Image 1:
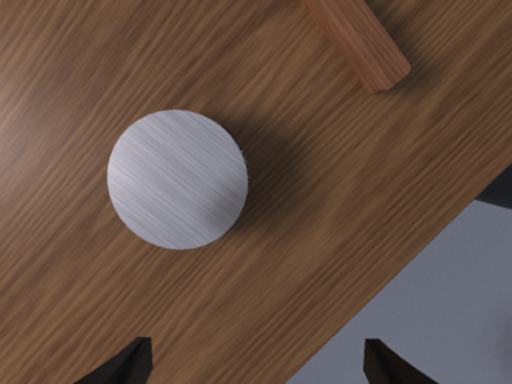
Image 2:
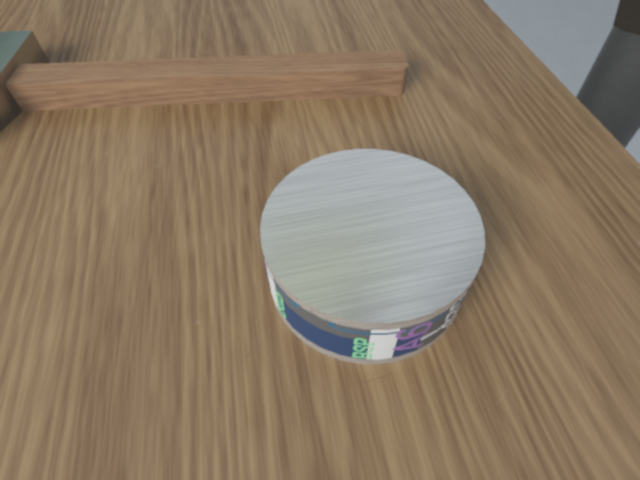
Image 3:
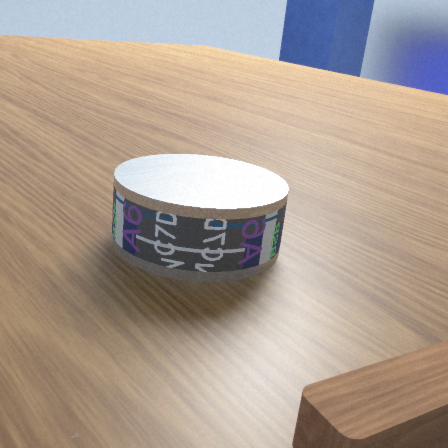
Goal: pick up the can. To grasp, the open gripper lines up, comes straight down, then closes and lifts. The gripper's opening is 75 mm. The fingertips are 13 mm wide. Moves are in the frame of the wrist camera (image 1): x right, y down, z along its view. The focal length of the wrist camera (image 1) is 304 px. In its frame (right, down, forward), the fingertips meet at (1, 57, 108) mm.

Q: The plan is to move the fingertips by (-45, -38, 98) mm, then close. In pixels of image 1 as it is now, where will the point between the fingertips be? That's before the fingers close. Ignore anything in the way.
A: (189, 220)

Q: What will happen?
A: A finger hits the can on the way in.
